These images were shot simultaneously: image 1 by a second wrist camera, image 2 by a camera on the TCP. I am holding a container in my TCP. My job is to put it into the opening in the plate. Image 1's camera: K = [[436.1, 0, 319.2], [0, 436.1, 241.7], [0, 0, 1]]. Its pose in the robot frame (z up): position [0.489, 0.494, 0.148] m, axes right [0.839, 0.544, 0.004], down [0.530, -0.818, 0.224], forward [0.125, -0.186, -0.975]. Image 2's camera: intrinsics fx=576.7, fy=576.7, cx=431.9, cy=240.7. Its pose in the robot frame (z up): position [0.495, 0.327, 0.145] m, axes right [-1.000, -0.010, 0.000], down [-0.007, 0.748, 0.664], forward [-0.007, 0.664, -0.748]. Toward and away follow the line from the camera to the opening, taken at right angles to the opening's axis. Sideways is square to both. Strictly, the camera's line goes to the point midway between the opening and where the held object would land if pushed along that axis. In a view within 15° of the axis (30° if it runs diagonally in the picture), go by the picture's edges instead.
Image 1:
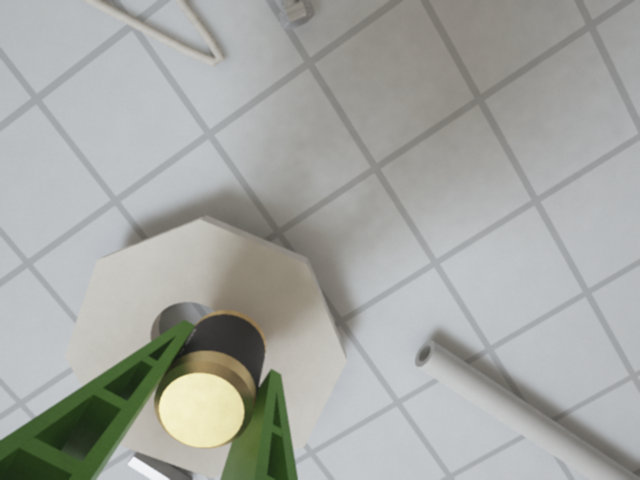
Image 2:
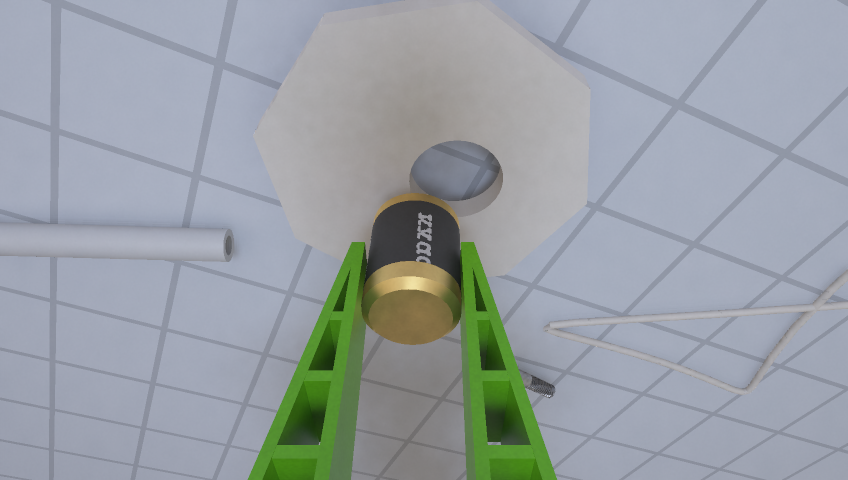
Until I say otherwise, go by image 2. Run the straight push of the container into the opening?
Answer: No. Shift the container 10.9 mm to the right and 9.1 mm nearer to the camera. Then guide it straight in.
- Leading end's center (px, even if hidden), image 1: x=228, y=343
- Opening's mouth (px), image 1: x=190, y=339
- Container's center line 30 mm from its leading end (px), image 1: x=206, y=399
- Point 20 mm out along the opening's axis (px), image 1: x=169, y=370
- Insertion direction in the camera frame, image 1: [0.00, -0.22, 0.97]
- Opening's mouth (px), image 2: x=456, y=181
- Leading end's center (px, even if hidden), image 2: x=416, y=222
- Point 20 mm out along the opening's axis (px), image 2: x=458, y=228
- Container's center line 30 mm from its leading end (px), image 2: x=411, y=303
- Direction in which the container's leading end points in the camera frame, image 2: [0.02, -0.66, 0.75]
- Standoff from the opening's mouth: 6.8 mm
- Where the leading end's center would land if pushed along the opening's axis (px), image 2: x=417, y=207
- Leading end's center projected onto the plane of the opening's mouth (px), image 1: x=233, y=333
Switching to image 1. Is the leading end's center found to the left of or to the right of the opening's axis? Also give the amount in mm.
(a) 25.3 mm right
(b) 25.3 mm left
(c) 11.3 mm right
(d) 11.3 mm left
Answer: c
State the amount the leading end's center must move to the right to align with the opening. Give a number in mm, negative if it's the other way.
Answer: -11.3
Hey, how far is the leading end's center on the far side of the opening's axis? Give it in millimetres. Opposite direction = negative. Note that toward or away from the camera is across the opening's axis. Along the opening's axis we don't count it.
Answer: -8.6
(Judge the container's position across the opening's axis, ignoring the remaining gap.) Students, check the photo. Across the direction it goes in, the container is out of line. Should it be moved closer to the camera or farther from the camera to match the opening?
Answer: Farther
